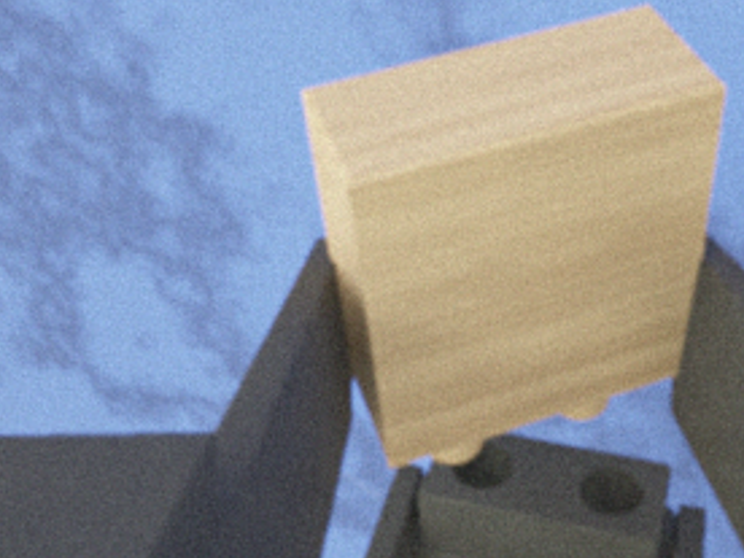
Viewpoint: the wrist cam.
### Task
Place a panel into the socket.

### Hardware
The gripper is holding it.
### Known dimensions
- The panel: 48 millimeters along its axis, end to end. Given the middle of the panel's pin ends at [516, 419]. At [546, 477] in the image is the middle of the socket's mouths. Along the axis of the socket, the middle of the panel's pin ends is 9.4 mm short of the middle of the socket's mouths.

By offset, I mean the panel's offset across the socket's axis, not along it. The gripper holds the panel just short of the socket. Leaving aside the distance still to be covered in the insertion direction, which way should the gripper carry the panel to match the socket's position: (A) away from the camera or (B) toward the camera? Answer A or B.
B
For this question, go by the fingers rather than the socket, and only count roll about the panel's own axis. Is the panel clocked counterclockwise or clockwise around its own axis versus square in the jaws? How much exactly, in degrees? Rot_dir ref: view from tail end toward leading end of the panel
Counterclockwise, 19°
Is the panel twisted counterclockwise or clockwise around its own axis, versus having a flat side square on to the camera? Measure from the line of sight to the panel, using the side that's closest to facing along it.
Counterclockwise
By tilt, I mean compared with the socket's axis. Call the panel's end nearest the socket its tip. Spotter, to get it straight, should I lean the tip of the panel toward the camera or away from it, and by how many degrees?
Toward the camera, 6°
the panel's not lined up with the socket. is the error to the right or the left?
to the left
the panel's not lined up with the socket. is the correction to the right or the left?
to the right
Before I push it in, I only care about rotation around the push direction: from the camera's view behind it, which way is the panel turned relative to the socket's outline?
Counterclockwise
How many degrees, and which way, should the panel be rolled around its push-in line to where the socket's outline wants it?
36° clockwise.
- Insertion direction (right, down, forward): [0.02, 0.76, 0.65]
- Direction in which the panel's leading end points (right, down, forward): [0.04, 0.69, 0.72]
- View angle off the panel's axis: 38°
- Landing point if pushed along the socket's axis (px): [516, 471]
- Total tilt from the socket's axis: 6°
